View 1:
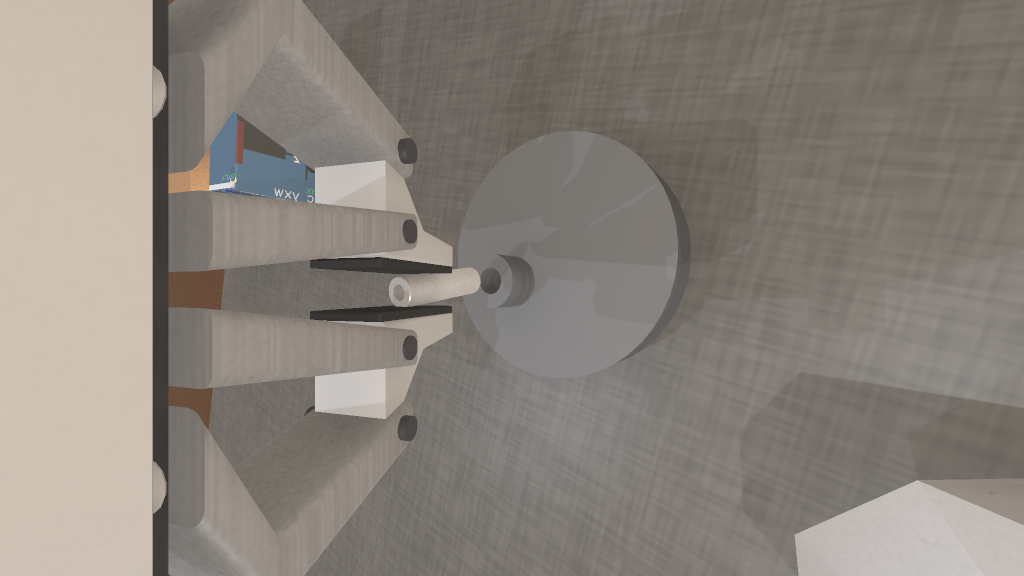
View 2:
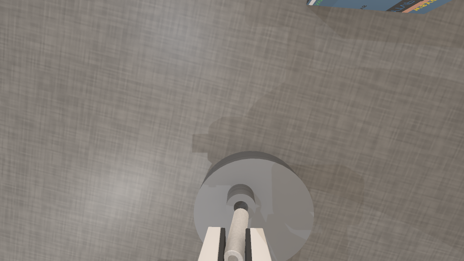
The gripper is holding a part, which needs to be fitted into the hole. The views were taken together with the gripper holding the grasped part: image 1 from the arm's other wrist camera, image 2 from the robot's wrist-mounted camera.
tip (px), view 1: (470, 280)
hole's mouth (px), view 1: (490, 280)
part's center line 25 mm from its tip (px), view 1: (403, 291)
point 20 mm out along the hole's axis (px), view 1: (444, 279)
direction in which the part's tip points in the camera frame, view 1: [0.55, -0.13, 0.83]
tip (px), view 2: (241, 215)
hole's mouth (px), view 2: (240, 207)
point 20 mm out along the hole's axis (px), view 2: (241, 233)
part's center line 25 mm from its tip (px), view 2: (233, 256)
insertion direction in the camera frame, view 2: [0.04, -0.15, 0.99]
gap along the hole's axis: 8.3 mm
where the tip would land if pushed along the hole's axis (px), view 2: (240, 206)
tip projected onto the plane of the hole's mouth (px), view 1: (487, 280)
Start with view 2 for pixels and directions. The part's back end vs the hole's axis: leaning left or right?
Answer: left
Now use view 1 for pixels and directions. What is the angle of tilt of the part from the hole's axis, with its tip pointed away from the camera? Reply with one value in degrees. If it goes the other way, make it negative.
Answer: 1
